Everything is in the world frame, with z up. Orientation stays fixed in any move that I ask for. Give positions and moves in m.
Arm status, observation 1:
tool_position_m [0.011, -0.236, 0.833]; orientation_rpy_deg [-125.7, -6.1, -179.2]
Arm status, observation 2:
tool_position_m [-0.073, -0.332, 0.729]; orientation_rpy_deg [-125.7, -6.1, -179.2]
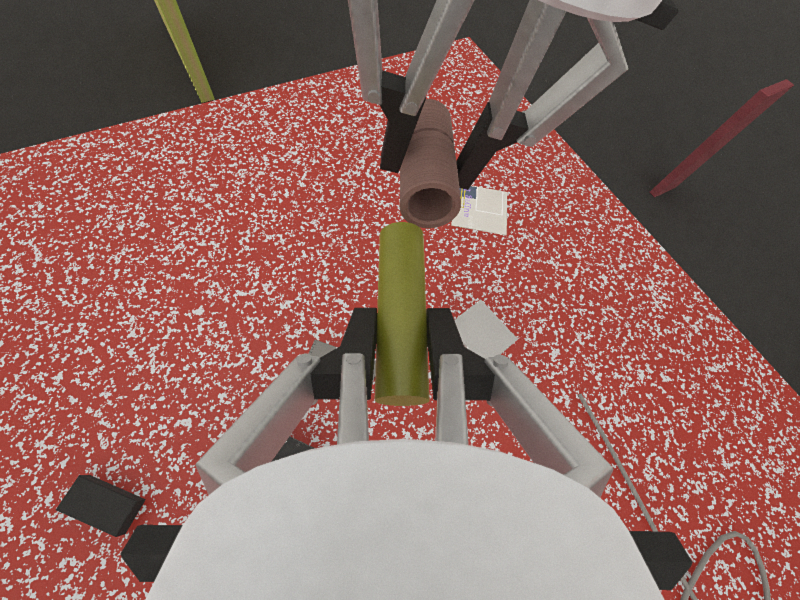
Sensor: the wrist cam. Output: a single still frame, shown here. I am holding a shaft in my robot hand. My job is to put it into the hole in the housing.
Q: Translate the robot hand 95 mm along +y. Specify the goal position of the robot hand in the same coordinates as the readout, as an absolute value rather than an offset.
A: [-0.073, -0.237, 0.729]

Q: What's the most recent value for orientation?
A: [-125.7, -6.1, -179.2]
